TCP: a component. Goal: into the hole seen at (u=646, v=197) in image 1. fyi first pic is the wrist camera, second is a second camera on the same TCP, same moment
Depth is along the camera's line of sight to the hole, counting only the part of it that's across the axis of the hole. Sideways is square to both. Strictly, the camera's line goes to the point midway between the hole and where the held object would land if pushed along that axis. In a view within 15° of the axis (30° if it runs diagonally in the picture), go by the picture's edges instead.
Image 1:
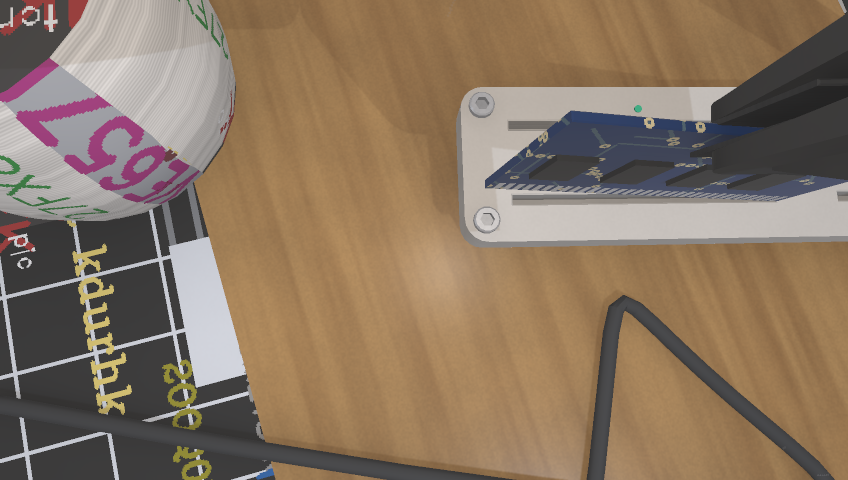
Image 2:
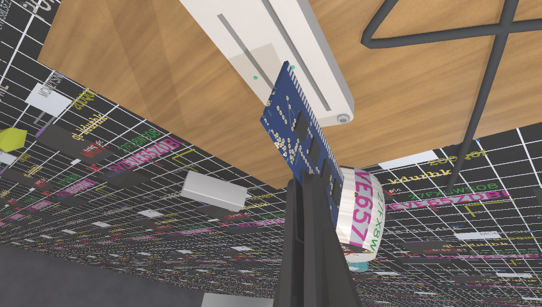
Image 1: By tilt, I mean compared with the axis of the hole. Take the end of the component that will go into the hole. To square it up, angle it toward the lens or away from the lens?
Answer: Away from the lens
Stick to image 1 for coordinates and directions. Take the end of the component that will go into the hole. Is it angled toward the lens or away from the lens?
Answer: Toward the lens
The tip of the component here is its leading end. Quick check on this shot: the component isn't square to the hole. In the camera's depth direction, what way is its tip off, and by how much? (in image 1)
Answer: Toward the camera, 11°
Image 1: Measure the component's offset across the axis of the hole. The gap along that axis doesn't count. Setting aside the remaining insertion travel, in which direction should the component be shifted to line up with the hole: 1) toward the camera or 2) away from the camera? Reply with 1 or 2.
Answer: 2
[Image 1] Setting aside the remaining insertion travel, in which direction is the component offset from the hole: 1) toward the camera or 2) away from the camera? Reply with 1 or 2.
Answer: 1
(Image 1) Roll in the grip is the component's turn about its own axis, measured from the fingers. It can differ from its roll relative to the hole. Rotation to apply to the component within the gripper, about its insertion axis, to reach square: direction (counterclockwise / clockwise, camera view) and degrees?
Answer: counterclockwise, 2°
